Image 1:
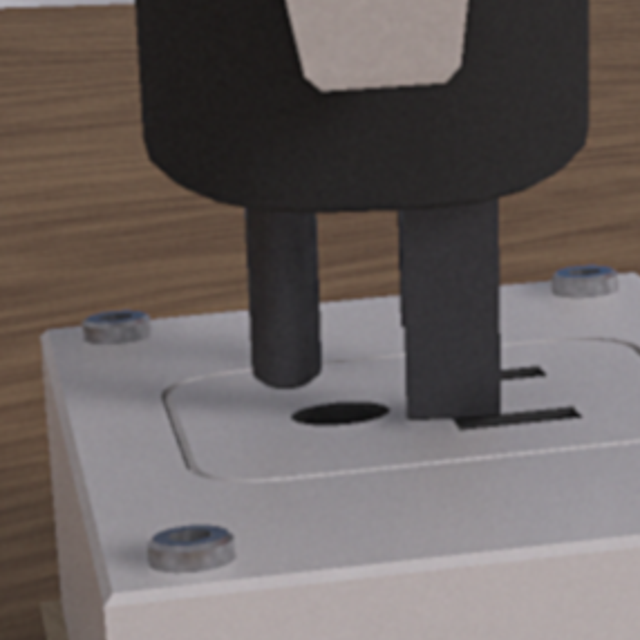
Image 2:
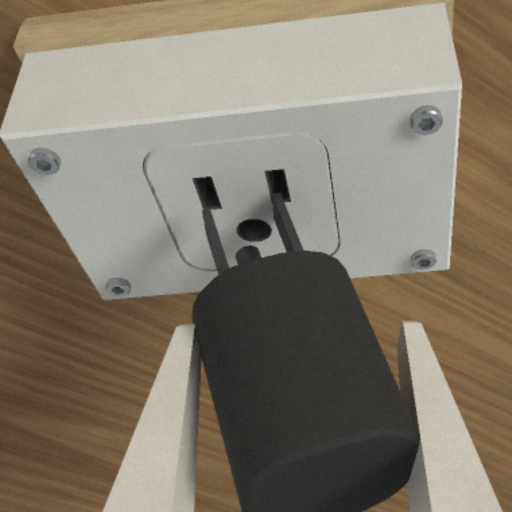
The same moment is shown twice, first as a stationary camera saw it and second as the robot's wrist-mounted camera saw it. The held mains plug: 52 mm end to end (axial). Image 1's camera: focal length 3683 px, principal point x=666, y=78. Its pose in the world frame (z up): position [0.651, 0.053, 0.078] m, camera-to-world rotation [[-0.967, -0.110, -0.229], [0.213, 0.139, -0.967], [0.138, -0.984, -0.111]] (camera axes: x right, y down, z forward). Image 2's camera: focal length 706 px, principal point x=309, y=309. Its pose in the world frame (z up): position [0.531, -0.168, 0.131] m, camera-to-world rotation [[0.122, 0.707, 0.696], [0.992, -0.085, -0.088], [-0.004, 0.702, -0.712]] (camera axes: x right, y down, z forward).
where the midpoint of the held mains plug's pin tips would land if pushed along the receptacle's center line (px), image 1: x=376, y=405
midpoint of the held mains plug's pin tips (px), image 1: x=374, y=372
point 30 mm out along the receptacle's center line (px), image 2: x=242, y=350

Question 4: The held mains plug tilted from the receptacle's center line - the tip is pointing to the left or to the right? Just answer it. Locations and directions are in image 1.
left

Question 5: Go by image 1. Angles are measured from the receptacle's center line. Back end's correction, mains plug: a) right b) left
b

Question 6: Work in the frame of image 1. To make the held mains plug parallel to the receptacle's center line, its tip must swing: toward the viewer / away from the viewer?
toward

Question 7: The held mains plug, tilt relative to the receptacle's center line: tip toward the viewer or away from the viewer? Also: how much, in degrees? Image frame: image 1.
16° away

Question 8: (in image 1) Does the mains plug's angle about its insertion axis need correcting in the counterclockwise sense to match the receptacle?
Yes.

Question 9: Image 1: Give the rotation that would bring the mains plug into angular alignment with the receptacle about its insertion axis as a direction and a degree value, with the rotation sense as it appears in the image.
anticlockwise 7 deg
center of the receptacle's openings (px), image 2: x=248, y=209

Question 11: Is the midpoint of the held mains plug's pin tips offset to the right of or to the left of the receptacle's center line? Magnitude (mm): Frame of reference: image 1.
3.4 mm left

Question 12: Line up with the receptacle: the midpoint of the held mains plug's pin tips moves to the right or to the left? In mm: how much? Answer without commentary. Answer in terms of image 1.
3.4 mm right
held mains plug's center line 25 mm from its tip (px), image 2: x=281, y=338
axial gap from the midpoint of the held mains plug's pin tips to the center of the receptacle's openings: 2.3 mm
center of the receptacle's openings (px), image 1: x=426, y=404

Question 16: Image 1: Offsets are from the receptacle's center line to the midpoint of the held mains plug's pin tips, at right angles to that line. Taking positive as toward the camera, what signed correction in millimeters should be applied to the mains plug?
+0.9 mm

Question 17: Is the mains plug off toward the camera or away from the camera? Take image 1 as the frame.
away from the camera
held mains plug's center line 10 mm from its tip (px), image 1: x=370, y=241
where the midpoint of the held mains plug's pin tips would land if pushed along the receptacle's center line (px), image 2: x=244, y=222
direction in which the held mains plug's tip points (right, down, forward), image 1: [-0.01, 0.91, 0.42]
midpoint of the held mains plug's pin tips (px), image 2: x=244, y=231
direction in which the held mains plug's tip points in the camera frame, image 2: [-0.30, -0.77, 0.56]

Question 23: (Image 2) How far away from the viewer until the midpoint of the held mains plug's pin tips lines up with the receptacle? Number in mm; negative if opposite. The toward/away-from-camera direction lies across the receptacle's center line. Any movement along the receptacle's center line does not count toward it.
-3.5

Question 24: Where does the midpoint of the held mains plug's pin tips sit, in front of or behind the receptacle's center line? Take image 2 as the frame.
behind

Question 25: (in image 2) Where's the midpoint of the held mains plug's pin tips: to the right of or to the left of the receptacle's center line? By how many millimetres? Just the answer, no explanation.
0.5 mm left

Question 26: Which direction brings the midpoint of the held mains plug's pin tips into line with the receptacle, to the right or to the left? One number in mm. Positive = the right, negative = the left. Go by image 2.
0.5

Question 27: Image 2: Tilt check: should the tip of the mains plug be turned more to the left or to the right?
right

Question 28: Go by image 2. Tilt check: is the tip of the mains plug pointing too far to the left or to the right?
left
